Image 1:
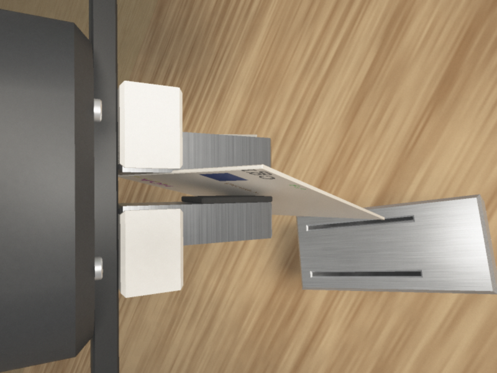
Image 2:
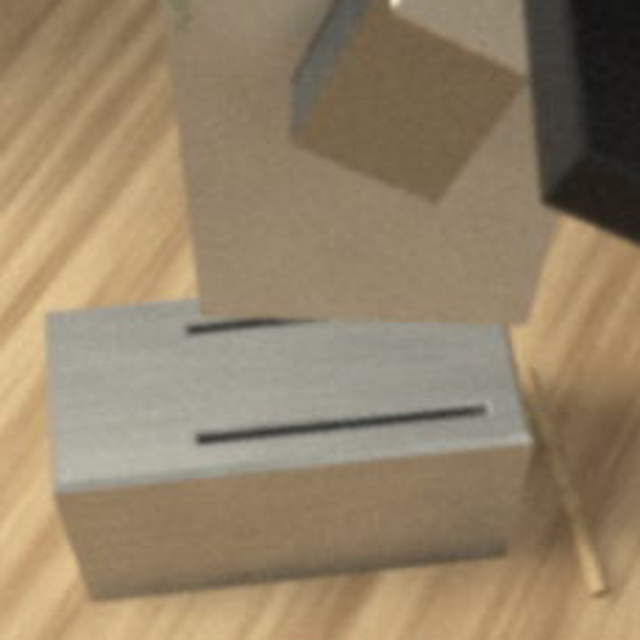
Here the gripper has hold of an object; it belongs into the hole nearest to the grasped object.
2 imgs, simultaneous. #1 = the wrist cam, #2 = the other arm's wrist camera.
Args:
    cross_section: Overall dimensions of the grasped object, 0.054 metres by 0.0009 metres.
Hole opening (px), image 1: (355, 223)
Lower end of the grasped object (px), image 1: (322, 216)
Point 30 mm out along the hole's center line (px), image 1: (332, 222)
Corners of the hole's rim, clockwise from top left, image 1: (307, 225), (412, 216), (412, 220), (308, 229)
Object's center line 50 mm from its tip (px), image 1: (257, 196)
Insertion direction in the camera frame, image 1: [0.59, 0.11, 0.80]
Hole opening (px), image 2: (343, 422)
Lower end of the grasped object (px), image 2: (364, 319)
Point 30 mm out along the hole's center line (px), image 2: (345, 323)
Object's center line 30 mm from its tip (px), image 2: (373, 206)
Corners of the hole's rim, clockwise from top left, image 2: (198, 432), (486, 402), (488, 412), (199, 442)
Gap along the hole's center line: 34 mm
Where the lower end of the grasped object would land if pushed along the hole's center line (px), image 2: (360, 433)
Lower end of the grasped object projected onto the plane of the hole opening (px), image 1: (349, 218)
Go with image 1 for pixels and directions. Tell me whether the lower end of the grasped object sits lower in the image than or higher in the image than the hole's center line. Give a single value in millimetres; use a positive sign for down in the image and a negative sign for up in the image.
-2
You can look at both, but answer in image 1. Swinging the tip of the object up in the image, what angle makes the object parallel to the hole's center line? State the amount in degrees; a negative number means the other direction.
5
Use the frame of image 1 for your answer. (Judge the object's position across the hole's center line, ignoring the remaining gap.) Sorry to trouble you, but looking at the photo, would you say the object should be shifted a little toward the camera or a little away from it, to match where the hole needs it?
toward
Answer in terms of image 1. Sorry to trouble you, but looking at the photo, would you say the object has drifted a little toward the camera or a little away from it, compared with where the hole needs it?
away
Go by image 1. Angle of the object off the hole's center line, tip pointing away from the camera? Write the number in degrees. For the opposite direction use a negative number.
-1
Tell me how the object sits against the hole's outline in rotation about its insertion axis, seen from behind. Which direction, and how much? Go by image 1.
Clockwise, 8 degrees
